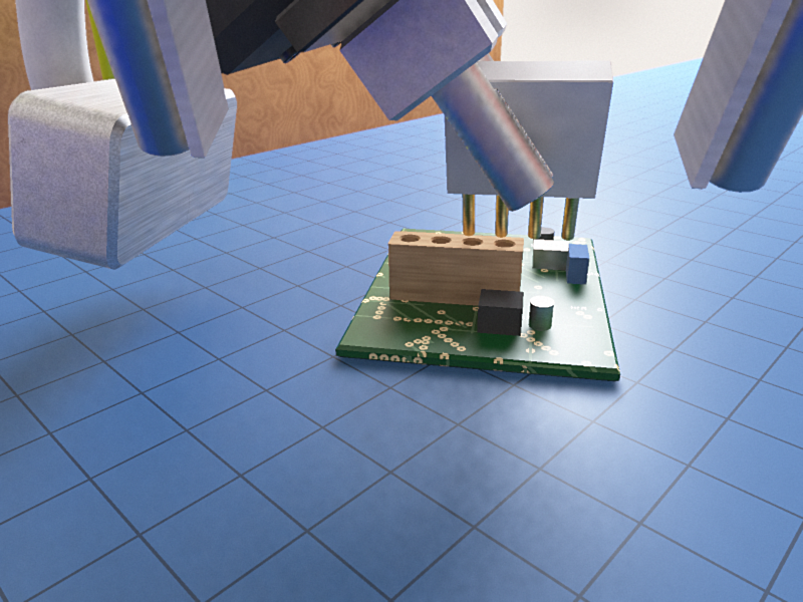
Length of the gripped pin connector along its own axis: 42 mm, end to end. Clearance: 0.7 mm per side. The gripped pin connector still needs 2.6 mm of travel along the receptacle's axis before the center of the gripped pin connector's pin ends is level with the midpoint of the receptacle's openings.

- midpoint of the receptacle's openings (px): (456, 240)
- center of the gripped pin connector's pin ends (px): (517, 234)
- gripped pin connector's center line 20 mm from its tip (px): (521, 164)
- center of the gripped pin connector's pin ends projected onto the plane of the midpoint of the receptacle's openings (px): (516, 244)
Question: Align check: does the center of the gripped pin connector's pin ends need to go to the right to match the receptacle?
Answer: no
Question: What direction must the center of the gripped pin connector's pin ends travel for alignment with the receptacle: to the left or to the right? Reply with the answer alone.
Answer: left
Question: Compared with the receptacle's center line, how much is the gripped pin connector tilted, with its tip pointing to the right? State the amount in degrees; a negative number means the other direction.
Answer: 1
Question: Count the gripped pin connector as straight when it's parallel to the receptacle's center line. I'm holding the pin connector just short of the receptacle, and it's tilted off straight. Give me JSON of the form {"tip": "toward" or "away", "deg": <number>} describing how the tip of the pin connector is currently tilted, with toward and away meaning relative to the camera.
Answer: {"tip": "away", "deg": 19}
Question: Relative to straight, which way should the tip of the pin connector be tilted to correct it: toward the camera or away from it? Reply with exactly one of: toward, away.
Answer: toward
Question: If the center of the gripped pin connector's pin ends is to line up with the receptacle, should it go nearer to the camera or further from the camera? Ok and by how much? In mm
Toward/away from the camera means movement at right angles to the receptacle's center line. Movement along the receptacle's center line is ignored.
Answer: 0.8 mm further
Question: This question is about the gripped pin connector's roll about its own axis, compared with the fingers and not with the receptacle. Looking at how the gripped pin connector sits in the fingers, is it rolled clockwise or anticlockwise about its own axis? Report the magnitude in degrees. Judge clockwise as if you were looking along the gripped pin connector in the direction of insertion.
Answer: 0°
